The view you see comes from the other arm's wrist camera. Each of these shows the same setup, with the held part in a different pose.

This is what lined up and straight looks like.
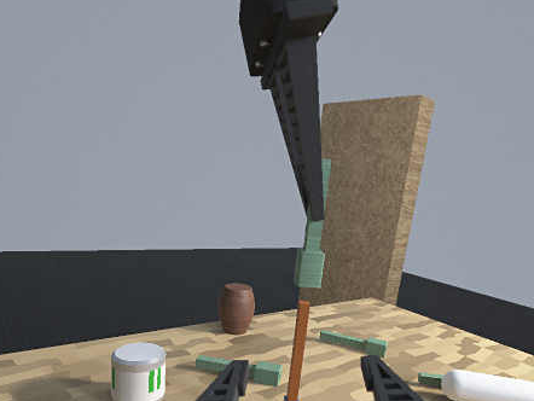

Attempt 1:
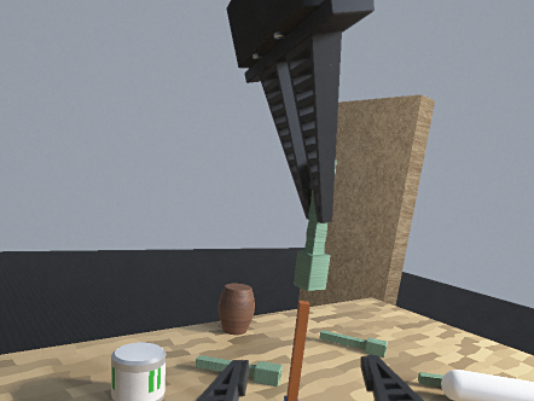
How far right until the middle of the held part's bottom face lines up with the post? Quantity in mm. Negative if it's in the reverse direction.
-1.8
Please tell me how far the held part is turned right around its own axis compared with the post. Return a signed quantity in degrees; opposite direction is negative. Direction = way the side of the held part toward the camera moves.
27.3
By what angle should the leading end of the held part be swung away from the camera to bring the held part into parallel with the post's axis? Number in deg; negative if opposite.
-0.5
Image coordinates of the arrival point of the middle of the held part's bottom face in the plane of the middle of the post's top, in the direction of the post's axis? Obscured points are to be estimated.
[307, 305]

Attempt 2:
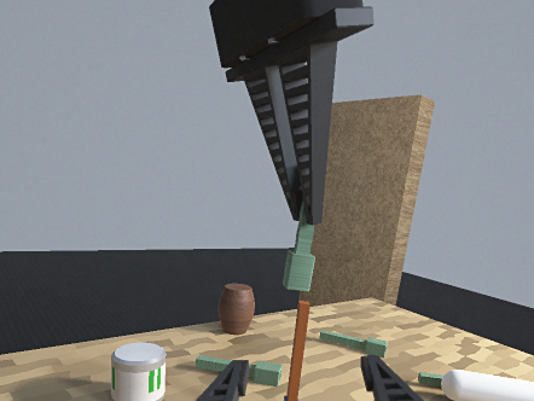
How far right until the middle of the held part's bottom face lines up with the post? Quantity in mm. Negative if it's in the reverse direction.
6.2
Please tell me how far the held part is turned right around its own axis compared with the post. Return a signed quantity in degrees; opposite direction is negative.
0.6
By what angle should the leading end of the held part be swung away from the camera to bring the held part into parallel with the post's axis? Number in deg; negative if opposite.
3.1
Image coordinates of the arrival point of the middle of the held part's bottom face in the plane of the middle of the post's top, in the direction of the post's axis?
[293, 302]

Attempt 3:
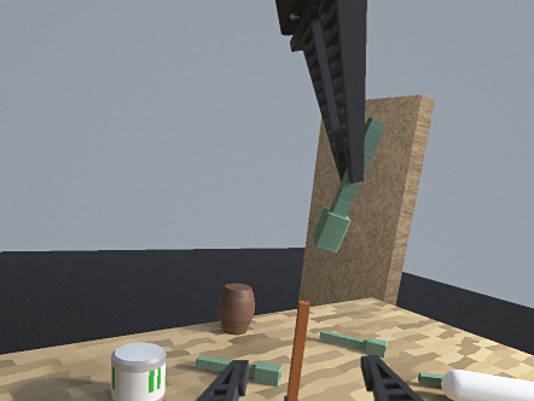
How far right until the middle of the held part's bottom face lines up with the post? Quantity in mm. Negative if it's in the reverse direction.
-6.8
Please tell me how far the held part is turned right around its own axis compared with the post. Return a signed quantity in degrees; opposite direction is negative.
0.0
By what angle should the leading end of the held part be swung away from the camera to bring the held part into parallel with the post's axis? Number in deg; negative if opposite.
-10.1
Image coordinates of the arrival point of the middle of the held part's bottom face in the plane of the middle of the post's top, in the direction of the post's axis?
[315, 303]

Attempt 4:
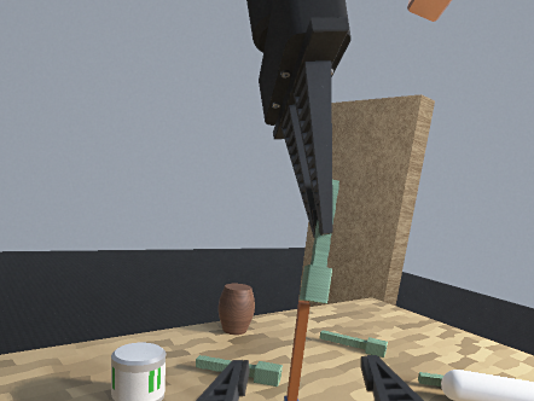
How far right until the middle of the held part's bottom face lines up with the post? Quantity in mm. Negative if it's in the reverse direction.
-4.9
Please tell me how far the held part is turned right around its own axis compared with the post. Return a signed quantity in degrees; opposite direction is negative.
-0.8
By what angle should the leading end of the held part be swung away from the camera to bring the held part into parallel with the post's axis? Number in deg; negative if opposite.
17.1
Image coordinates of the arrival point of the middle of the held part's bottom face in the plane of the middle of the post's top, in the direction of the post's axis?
[312, 307]

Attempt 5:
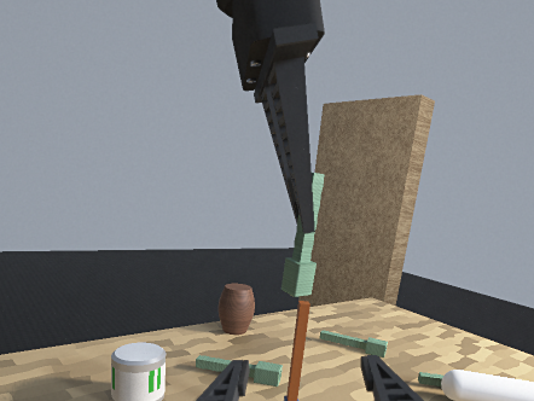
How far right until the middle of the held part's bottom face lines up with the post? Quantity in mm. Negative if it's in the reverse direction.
5.7
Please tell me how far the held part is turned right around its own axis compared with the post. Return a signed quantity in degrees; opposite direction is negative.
30.5
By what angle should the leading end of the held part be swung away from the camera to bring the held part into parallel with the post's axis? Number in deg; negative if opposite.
-3.0
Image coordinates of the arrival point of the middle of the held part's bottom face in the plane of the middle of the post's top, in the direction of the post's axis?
[295, 298]

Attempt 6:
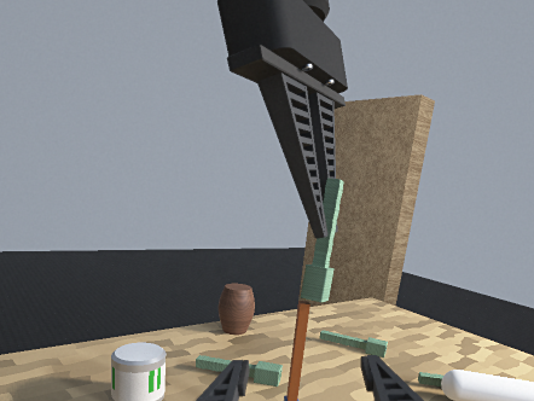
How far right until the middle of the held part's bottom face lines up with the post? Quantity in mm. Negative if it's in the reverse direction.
-5.7
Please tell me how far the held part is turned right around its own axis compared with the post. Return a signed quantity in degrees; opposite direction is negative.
-32.5
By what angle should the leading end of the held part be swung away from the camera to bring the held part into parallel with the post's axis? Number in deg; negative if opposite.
7.6
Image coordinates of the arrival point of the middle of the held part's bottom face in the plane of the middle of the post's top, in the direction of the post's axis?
[313, 302]

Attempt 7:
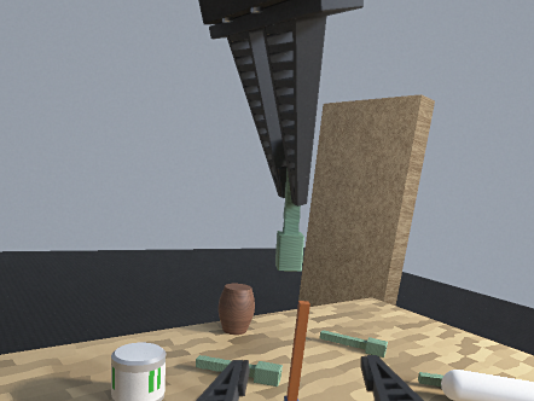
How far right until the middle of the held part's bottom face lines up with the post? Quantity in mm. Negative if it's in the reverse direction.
11.8
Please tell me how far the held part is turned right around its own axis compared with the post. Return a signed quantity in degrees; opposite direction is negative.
0.0
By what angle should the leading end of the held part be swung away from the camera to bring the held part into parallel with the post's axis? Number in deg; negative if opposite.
-3.4
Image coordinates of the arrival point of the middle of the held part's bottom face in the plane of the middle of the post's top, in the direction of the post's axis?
[284, 300]
